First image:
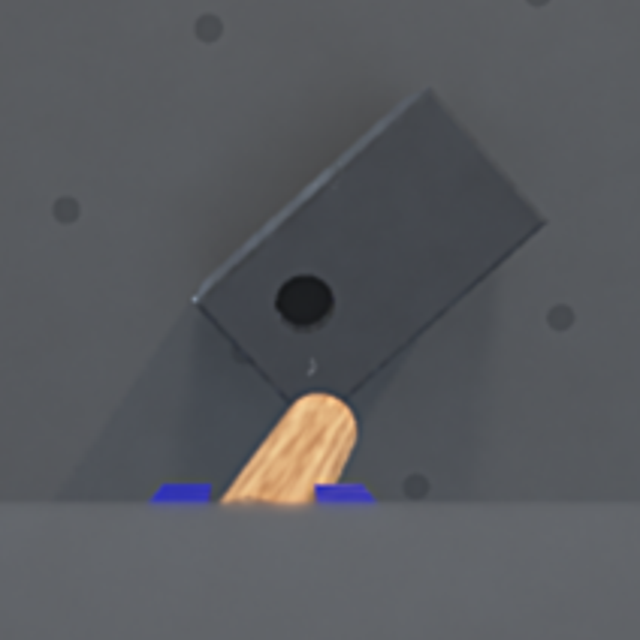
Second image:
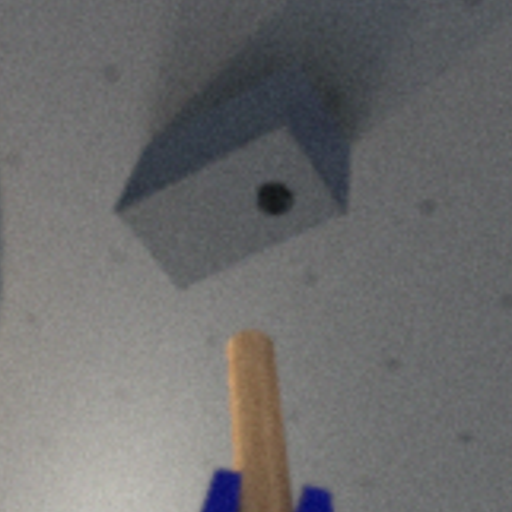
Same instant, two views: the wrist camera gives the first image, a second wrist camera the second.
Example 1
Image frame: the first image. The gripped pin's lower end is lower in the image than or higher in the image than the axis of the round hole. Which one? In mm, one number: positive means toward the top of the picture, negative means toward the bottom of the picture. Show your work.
Tip at [319, 430], round hole at [305, 304]
Gap along the axis ≈ 66.4 mm
Pushed straight in, it lands at [302, 345]
Its miss has a component of 41.3 px toward the bottom of the picture
Scale that way ≈ 5.75 px/mm
Offset = 41.3 / 5.75 = 7.2 mm
=> -7.2
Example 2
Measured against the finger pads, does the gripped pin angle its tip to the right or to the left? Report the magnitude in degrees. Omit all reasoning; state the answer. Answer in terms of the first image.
10° right
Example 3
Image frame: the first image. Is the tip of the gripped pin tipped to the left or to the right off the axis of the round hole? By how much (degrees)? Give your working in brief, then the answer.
Tip at [319, 430]
30 mm back along its center line: [277, 500]
If it were straight, that would be at [333, 499]
The difference has a component of 56.0 px to the left
At about 10.5 px/mm, that's 56.0 / 10.5 = 5.3 mm
Its back end leans asin(5.3 / 30) = 10° that way, so its tip points to the right
=> 10° right
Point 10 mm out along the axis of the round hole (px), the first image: [307, 311]
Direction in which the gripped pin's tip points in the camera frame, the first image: [0.18, -0.17, 0.97]
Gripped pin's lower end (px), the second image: [250, 346]
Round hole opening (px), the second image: [274, 199]
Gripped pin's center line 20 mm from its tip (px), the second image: [257, 426]
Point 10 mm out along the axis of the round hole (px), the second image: [271, 219]
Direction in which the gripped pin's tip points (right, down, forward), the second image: [-0.08, -0.60, 0.80]
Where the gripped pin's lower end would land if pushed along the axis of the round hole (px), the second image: [281, 175]
